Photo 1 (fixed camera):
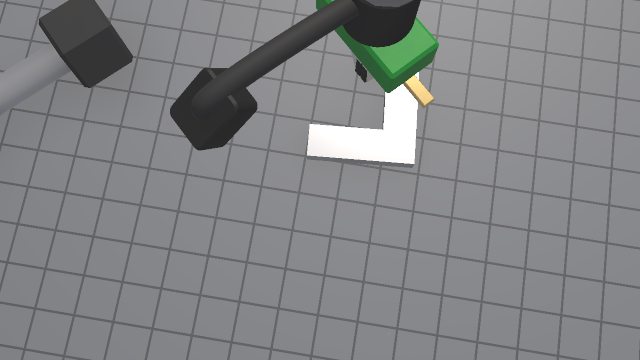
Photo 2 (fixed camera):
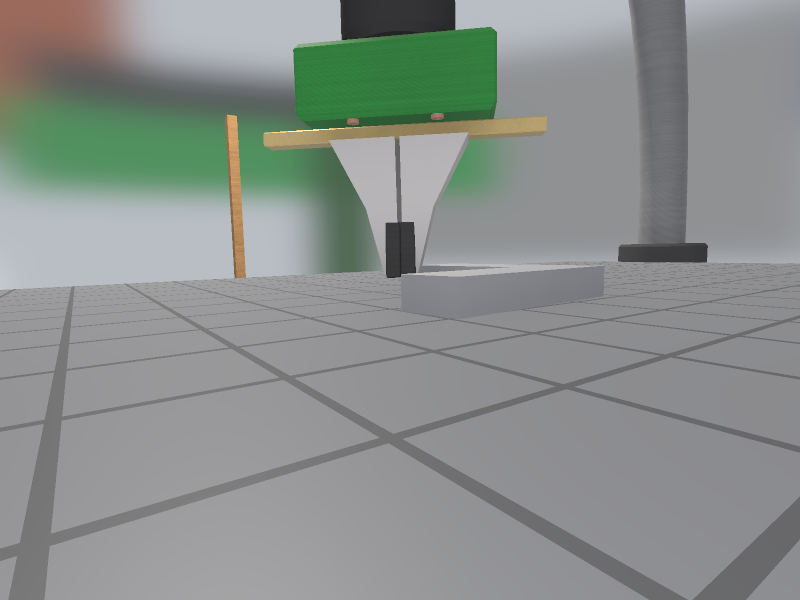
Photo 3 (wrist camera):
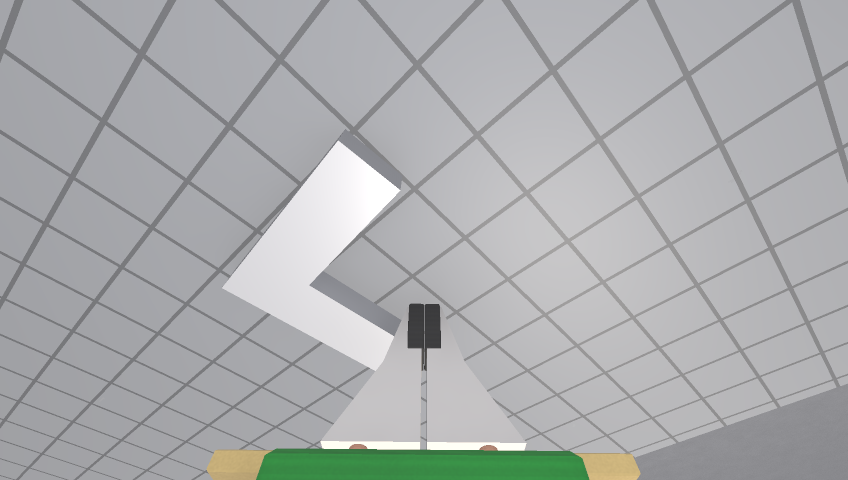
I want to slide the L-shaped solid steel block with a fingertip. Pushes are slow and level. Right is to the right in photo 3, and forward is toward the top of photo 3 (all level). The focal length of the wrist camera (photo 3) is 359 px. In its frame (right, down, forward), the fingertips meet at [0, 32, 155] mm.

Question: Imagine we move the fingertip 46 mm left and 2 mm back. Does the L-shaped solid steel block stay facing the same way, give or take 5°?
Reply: No

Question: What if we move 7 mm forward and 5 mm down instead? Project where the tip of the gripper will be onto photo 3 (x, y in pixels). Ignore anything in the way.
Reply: [424, 295]
